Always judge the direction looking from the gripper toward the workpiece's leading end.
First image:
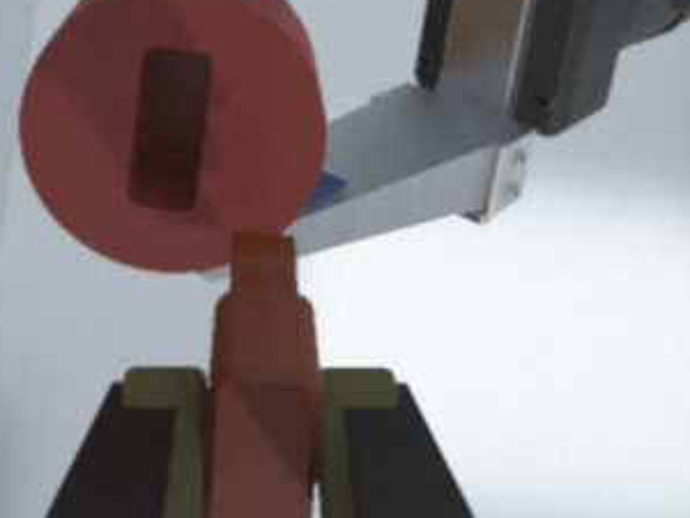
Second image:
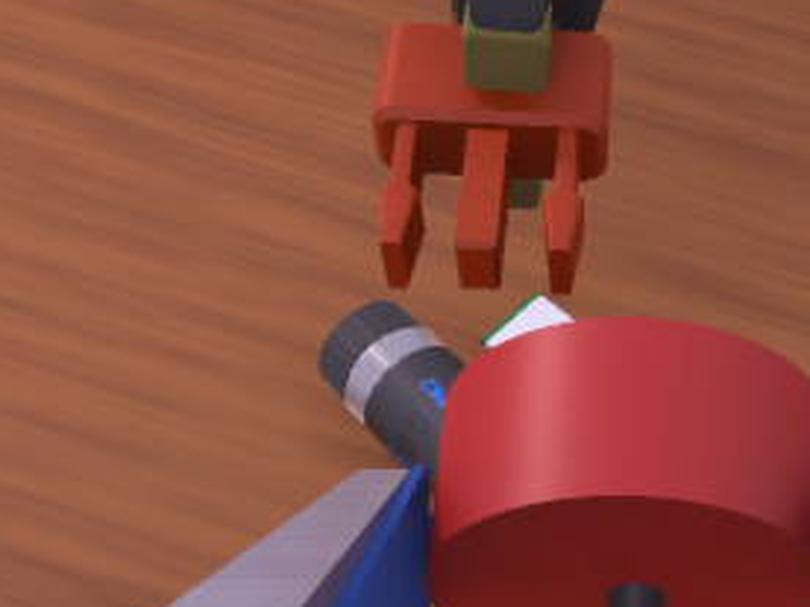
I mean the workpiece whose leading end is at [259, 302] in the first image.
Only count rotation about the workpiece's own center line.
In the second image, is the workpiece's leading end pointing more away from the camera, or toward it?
toward

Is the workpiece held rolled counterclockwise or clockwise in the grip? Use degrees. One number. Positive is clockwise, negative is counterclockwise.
3.5

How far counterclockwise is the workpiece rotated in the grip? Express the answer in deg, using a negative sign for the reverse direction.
-3.5
